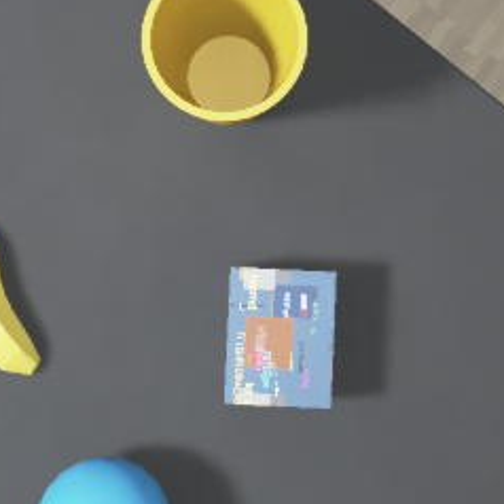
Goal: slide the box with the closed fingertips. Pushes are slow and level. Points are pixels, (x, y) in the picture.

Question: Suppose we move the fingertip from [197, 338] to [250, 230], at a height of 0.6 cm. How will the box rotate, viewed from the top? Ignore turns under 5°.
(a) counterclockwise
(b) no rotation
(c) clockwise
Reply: c
